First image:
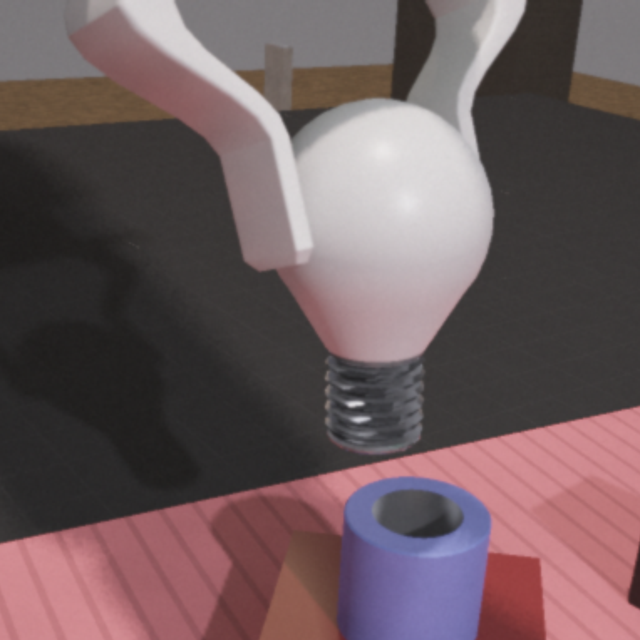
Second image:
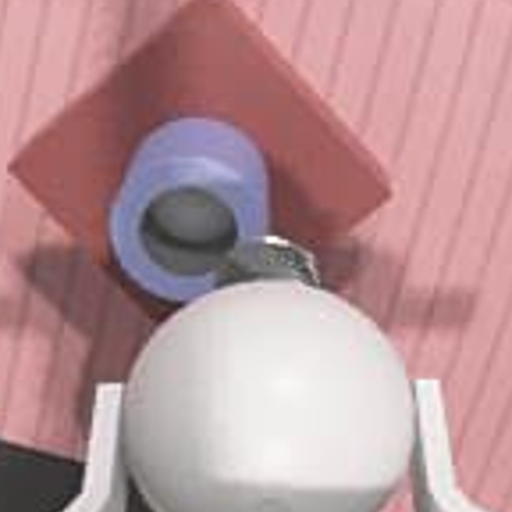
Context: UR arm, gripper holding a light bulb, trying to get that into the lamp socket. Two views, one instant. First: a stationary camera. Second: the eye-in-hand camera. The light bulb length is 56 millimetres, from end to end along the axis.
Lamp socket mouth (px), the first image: (417, 512)
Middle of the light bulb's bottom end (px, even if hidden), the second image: (266, 280)
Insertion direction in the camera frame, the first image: [-0.06, 0.90, 0.44]
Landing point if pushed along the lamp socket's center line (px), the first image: (365, 538)
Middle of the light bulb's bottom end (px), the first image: (373, 434)
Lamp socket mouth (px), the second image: (188, 232)
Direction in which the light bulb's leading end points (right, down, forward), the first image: [-0.01, 0.92, 0.40]
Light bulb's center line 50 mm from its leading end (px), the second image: (268, 478)

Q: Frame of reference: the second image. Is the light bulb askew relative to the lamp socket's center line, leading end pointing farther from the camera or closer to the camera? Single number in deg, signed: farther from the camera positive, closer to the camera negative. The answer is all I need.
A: -4

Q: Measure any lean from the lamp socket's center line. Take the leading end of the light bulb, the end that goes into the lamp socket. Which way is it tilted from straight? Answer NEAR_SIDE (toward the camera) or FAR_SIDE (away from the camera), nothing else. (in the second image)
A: NEAR_SIDE
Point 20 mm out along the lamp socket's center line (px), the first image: (427, 420)
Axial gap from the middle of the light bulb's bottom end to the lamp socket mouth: 22 mm

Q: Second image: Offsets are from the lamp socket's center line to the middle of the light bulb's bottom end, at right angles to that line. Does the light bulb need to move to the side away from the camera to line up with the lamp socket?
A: Yes

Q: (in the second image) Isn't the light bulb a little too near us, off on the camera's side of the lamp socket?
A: Yes

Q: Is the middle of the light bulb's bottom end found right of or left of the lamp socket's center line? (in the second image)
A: Right
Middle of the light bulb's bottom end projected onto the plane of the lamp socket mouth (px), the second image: (267, 230)
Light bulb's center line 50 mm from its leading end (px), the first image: (379, 143)
